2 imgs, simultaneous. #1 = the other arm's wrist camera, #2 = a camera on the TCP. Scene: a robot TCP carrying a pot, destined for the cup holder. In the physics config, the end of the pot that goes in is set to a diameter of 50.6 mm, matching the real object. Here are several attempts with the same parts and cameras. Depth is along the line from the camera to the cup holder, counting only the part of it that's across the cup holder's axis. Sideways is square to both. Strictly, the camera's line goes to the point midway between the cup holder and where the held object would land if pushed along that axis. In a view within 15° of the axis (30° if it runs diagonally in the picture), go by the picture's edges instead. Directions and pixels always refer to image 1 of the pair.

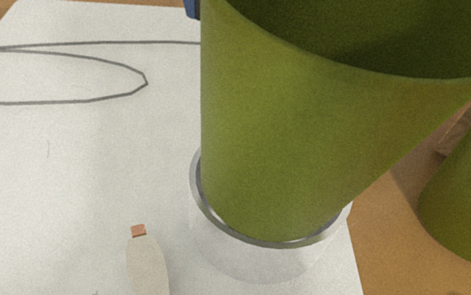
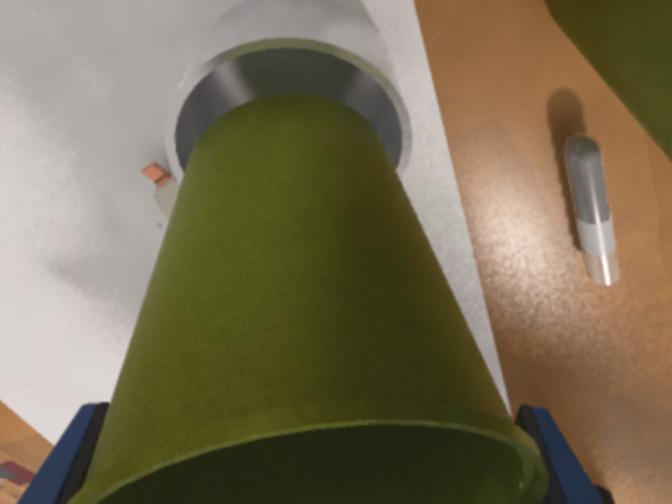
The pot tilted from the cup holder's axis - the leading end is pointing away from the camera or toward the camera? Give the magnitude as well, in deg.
Away, 3 degrees

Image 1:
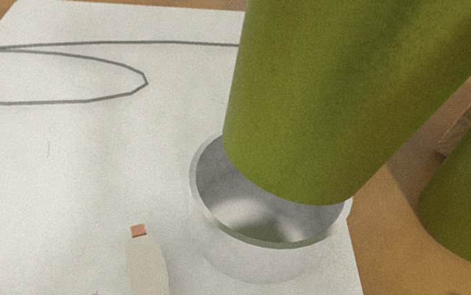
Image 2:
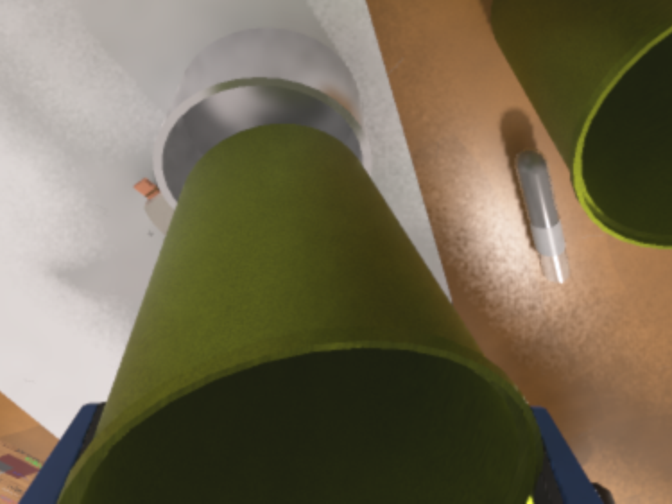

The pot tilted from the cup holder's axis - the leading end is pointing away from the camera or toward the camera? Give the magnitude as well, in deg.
Toward, 9 degrees

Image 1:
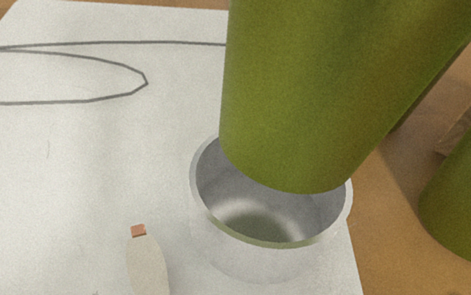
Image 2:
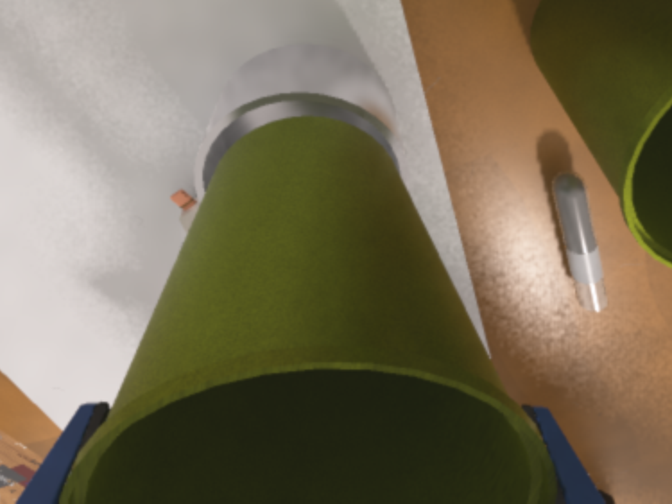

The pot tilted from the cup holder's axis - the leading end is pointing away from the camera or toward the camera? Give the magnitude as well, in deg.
Toward, 5 degrees
